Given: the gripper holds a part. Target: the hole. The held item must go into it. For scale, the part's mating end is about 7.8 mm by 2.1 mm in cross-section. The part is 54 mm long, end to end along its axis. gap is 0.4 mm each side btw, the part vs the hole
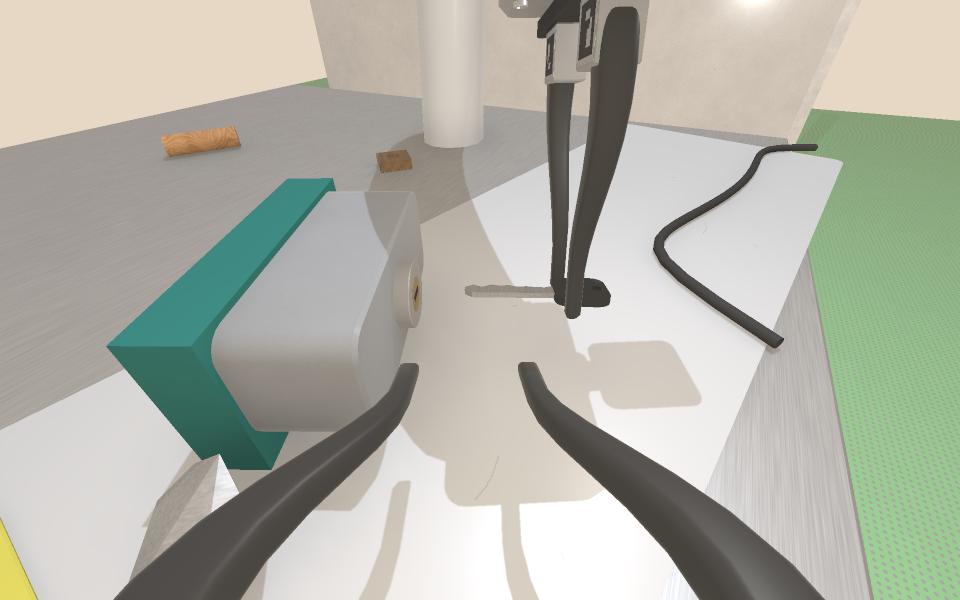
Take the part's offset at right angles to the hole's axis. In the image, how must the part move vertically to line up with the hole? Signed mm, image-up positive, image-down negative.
-1.2 mm
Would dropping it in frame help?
Yes
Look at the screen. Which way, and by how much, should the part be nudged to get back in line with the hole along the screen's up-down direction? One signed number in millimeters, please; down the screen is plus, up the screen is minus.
+1.2 mm
